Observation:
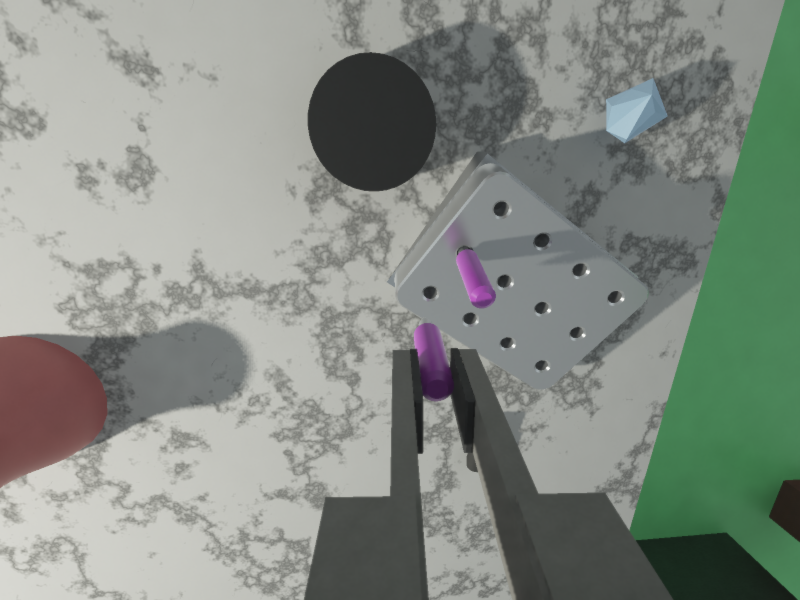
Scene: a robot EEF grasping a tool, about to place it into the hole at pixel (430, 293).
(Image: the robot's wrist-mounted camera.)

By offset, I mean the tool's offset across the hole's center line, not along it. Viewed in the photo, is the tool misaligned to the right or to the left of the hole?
Left
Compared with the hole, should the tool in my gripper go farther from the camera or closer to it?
It should go farther from the camera.
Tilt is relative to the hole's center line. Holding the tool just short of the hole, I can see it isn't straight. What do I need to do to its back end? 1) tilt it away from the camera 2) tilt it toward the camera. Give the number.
1
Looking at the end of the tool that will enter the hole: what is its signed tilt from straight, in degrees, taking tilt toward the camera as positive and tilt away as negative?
-11°
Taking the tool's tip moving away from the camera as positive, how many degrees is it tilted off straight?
11°
